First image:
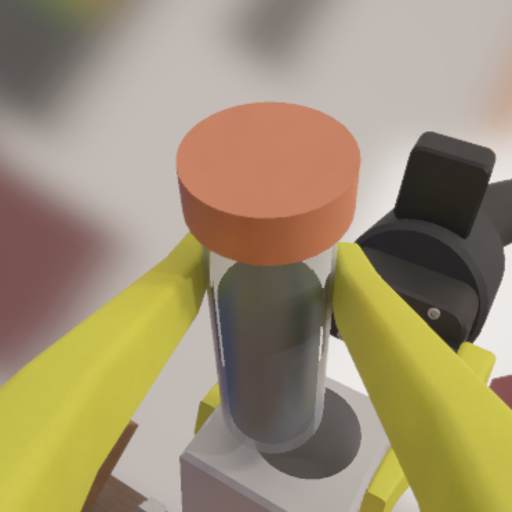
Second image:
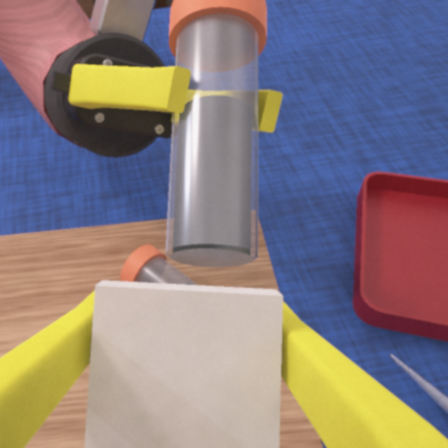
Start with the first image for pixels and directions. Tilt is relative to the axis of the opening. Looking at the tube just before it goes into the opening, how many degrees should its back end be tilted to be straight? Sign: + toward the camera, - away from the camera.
-7.8°
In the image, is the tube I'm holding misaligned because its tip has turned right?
Yes
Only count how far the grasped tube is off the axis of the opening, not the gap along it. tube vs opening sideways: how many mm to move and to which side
10.2 mm, right
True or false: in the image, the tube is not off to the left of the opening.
False
